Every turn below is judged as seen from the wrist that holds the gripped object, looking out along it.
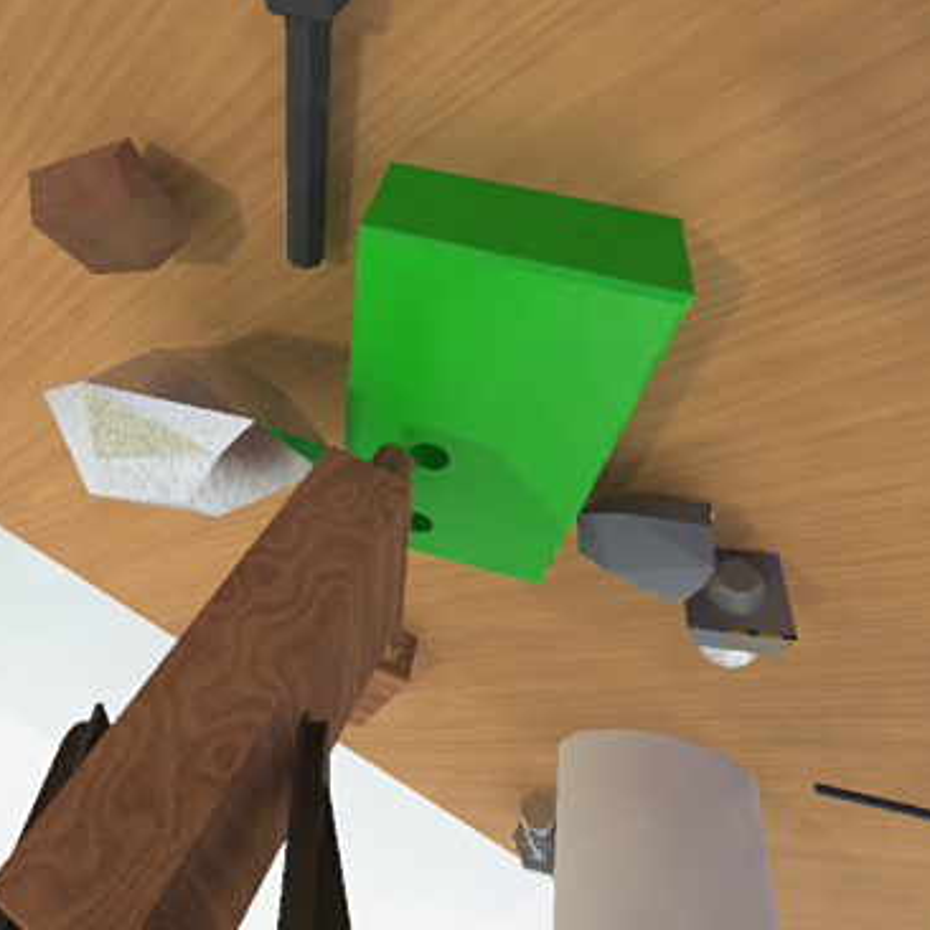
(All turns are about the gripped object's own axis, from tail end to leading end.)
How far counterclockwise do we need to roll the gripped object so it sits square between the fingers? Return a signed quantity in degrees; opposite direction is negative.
1

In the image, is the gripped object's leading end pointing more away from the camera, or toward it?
away
